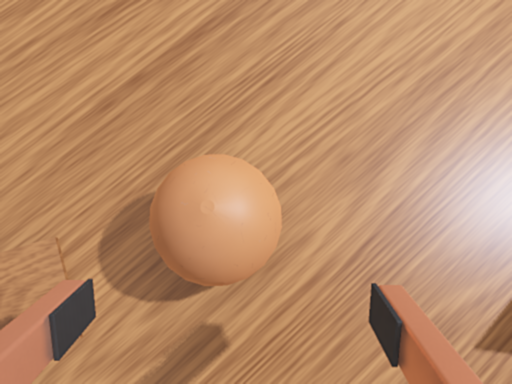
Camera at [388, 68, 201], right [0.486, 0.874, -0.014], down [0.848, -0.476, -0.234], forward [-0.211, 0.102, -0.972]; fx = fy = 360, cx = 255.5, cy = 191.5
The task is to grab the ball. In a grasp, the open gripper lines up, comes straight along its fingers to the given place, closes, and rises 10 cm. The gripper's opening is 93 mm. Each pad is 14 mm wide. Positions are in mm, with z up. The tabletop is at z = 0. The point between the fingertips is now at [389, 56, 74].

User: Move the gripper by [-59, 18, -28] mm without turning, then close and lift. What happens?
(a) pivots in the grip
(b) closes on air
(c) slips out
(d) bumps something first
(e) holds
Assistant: c

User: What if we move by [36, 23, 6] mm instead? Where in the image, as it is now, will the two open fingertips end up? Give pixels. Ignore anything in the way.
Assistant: [200, 366] and [505, 372]

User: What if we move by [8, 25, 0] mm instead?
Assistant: [171, 281] and [444, 286]

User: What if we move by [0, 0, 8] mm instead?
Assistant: [84, 298] and [376, 303]

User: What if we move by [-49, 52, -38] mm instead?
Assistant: [188, 147] and [381, 148]

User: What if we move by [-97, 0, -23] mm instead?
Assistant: [34, 102] and [236, 103]

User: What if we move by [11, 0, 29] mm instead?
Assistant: [61, 340] and [425, 347]
